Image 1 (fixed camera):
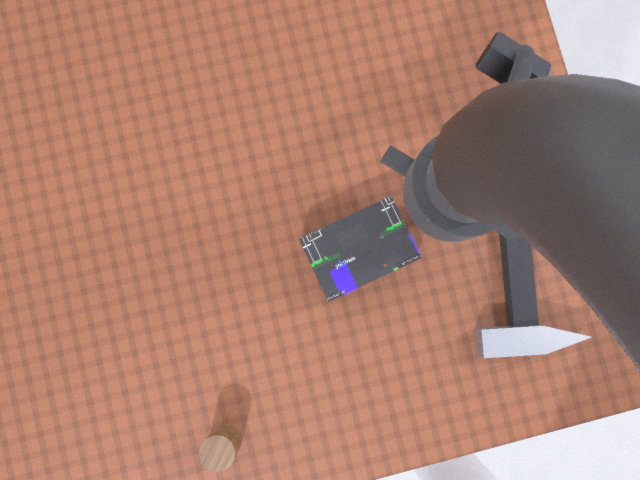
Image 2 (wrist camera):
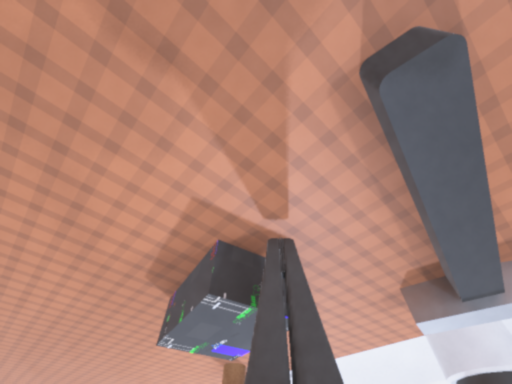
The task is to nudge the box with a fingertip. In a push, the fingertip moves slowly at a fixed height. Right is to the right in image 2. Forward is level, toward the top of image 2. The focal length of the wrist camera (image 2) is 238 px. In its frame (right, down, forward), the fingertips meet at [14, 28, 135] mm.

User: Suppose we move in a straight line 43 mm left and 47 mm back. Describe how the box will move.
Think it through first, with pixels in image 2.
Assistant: The push goes from [280, 241] to [213, 283].
In image 2, it goes mostly left.
The center of mass is at [226, 308]. Projected to the push's height, it's at [227, 297].
The push's line passes above the center of mass.
Pushing left, above the center of mass, turns it counterclockwise.
Answer: It slides, and turns counterclockwise by about 25° (seen from above).
